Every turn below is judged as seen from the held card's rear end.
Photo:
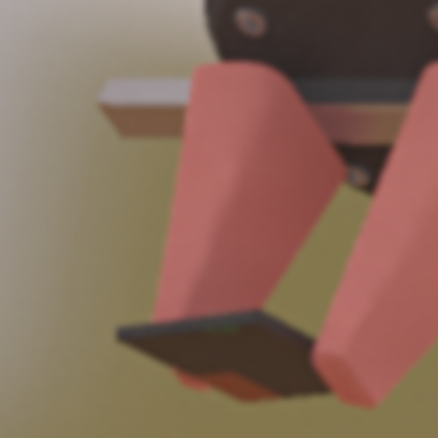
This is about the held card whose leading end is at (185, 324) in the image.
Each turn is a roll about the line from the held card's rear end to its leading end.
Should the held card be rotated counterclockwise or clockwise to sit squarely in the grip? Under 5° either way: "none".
Counterclockwise
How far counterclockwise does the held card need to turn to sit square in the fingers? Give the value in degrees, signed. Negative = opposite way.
10
